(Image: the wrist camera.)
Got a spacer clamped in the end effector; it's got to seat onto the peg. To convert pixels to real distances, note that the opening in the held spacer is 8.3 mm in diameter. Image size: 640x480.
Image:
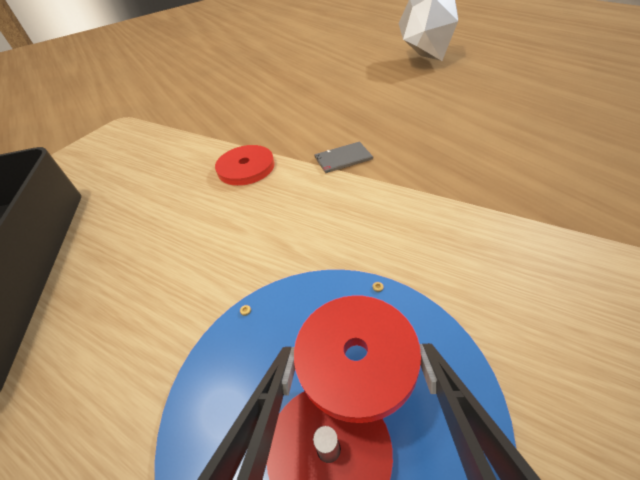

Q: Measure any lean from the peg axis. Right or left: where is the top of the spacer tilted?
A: left
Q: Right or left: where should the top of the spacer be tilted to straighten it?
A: right
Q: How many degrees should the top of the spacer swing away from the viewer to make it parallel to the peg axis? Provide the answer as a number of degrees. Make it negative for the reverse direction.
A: 1
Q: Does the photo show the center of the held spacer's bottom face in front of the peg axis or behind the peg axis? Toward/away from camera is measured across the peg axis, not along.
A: behind
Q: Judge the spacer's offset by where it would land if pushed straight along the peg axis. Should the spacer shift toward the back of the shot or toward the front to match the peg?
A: Toward the front
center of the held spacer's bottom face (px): [356, 356]
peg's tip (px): [325, 439]
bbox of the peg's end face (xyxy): [313, 426, 337, 452]
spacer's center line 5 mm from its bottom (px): [355, 350]
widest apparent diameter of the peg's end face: 27 px
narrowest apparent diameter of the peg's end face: 23 px
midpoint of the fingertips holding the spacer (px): [356, 351]
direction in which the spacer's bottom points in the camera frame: [0.14, 0.66, 0.73]
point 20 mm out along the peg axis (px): [318, 419]
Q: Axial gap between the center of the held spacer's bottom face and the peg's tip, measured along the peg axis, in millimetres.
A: Unclear when looking along the axis: probably 0 to 6 mm. A side view would help.
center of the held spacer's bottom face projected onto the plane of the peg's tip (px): [356, 361]
